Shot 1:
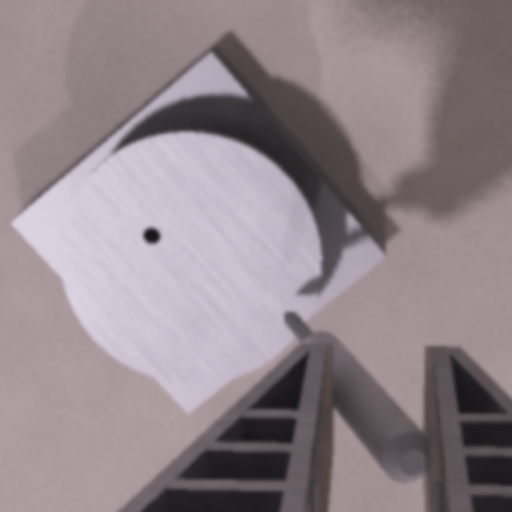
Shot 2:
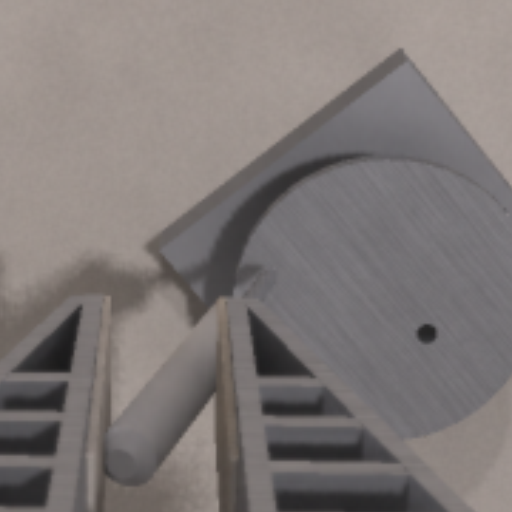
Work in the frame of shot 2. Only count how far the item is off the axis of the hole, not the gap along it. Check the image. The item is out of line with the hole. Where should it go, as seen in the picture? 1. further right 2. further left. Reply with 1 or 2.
1
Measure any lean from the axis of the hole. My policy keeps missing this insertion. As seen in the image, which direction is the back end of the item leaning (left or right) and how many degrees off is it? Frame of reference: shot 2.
Left, 16.7 degrees
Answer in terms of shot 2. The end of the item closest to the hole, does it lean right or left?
It leans right.
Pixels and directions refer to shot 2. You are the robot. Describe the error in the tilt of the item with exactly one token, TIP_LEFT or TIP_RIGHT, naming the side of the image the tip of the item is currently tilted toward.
TIP_RIGHT
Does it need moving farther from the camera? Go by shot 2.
Yes.
